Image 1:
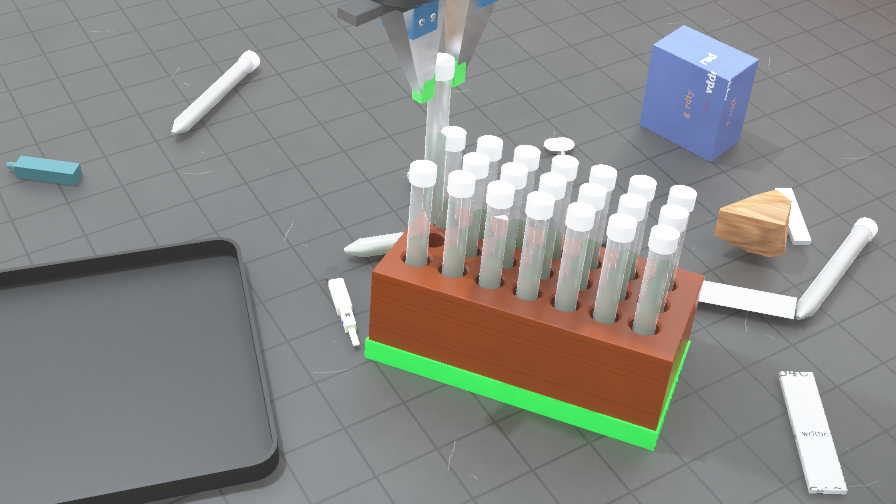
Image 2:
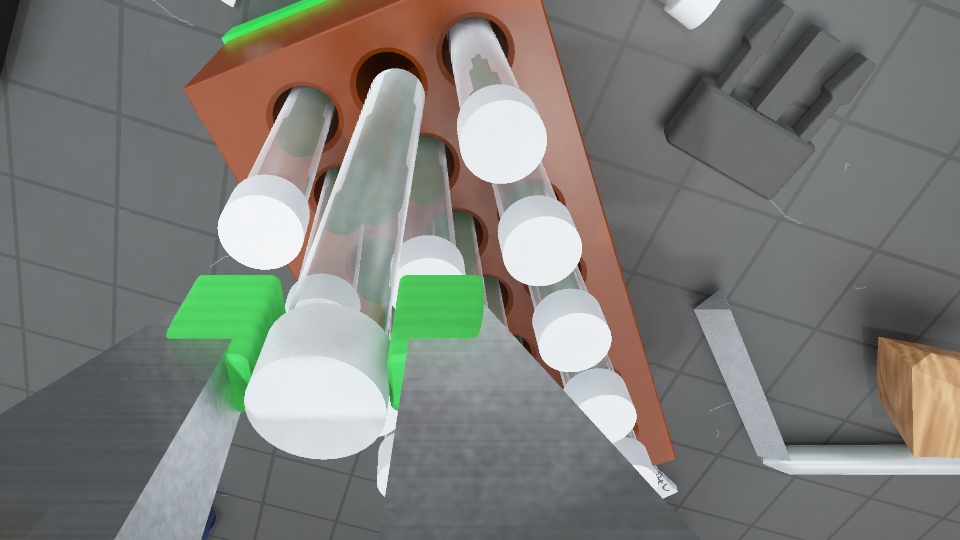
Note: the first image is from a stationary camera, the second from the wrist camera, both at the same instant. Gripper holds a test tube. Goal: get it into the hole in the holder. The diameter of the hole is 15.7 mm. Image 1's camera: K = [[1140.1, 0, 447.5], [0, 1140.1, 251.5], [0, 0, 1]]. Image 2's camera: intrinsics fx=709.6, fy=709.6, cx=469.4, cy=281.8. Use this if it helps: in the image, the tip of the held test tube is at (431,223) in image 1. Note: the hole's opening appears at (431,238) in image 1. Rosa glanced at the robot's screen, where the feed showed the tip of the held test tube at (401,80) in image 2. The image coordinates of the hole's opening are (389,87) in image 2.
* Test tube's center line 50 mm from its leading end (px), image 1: (435,150)
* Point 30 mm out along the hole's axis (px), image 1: (435,193)
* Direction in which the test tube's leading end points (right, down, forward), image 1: [-0.06, 0.78, 0.62]
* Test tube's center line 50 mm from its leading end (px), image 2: (376,174)
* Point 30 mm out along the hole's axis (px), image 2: (384,130)
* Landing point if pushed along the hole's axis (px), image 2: (401,71)
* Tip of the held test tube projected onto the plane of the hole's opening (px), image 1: (430,233)

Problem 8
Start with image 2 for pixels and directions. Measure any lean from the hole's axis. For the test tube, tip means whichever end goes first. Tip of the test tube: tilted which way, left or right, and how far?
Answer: 3.7° to the right

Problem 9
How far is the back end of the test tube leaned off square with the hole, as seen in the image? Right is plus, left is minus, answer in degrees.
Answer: -3.7°

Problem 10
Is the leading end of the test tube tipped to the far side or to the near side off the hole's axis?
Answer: Near side

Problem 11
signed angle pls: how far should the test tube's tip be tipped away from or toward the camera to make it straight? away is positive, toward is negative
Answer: +2.3°

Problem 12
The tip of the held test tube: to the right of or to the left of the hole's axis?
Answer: Right

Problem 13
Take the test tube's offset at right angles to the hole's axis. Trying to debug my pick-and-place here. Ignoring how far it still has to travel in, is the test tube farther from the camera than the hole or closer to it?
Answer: Closer
